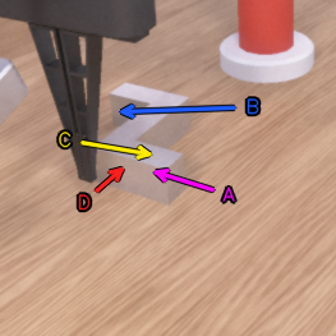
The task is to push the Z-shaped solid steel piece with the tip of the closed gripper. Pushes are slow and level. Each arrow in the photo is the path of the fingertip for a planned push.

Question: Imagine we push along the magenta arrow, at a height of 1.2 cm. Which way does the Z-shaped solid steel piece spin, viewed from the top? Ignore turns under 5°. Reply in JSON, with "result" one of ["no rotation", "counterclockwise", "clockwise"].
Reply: {"result": "clockwise"}
